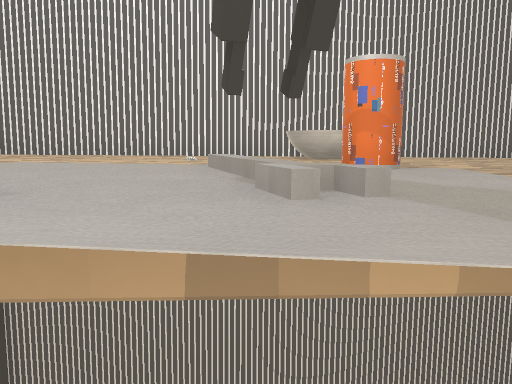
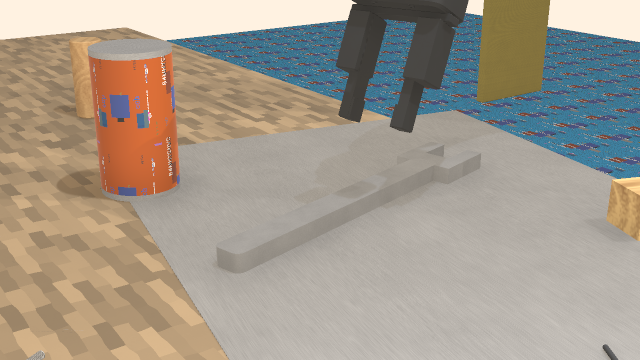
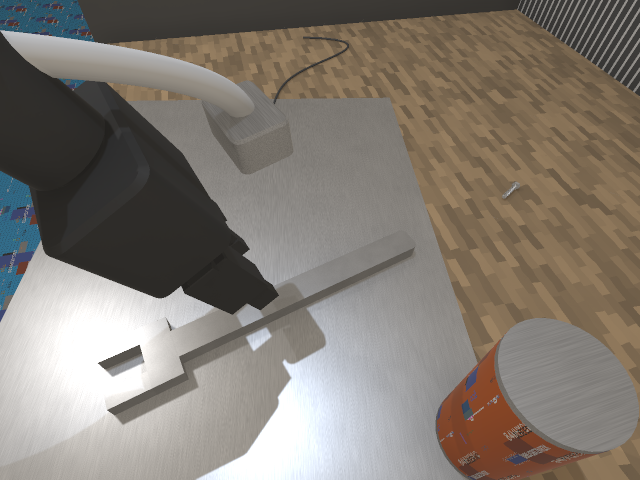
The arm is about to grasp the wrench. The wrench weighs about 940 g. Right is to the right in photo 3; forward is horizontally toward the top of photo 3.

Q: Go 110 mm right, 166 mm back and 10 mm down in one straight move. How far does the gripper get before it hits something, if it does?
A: All the way
